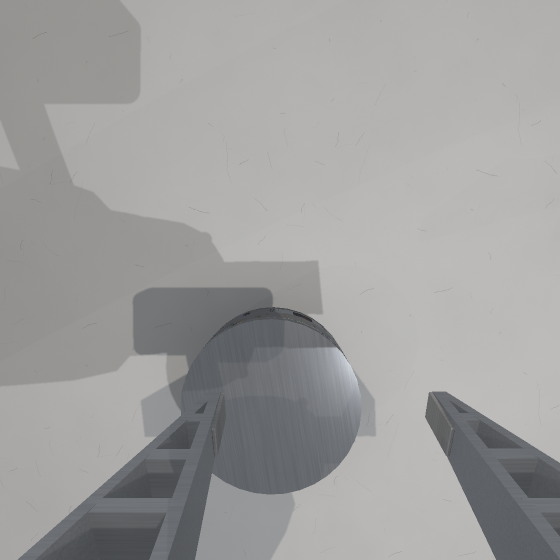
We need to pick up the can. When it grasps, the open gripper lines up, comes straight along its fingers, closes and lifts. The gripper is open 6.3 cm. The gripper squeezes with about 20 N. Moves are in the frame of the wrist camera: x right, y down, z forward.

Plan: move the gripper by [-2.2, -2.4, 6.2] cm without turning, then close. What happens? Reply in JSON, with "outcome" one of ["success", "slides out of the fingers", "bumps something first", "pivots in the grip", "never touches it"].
{"outcome": "slides out of the fingers"}
